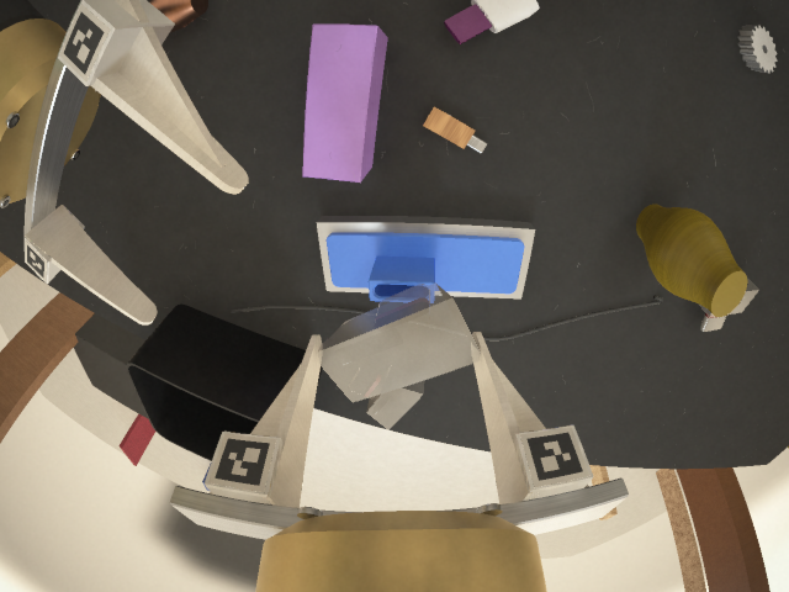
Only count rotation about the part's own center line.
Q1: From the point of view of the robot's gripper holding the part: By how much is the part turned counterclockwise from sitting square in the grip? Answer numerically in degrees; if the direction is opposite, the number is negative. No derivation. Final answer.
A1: +28

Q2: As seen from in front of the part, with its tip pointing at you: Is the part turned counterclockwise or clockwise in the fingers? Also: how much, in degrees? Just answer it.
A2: clockwise, 28 degrees

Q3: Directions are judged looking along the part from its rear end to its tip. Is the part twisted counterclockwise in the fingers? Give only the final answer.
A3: yes
